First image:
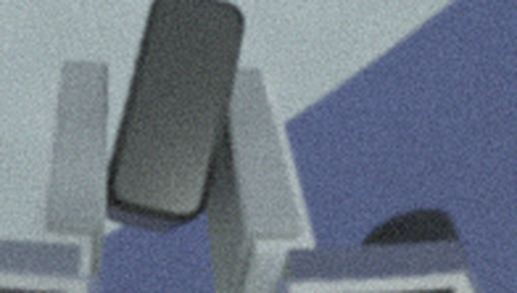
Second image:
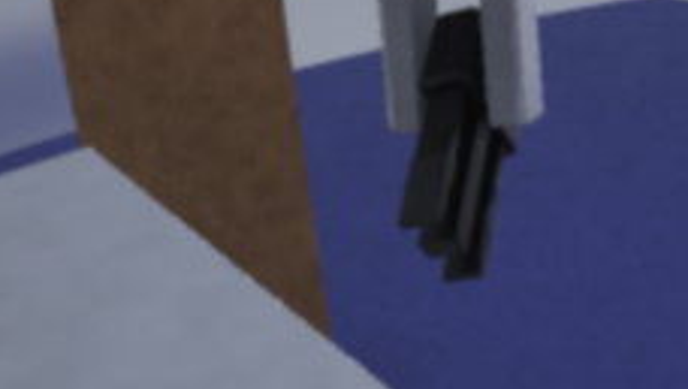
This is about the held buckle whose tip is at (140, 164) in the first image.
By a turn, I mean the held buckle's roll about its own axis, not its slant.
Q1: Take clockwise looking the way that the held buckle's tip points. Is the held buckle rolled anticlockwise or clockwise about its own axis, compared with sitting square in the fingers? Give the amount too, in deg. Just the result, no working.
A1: 11° clockwise

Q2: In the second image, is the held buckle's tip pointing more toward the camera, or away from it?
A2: Toward

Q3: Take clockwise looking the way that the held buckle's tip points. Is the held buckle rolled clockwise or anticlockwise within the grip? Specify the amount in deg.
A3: 11° clockwise
